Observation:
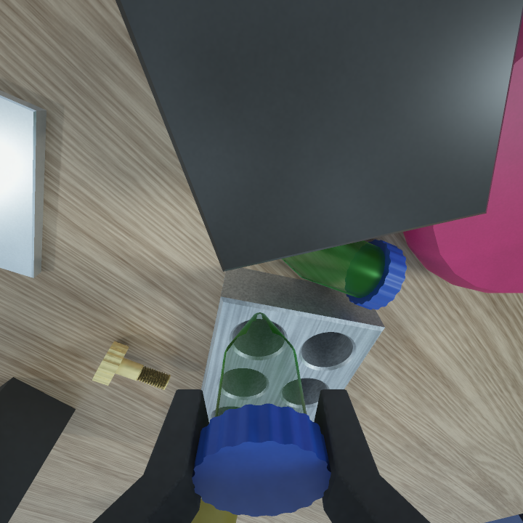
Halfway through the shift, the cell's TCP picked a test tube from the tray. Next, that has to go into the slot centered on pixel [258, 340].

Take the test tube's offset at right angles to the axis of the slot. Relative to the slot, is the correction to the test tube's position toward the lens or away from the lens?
Away from the lens
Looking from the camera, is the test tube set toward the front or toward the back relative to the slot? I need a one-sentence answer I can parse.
It is set toward the front.
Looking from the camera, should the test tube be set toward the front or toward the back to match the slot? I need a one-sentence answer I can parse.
It should be set toward the back.
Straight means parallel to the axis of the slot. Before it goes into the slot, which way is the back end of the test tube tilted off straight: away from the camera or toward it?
The back end is tilted 5° toward the camera.
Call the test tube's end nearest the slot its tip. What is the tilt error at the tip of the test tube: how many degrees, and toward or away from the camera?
5° away from the camera
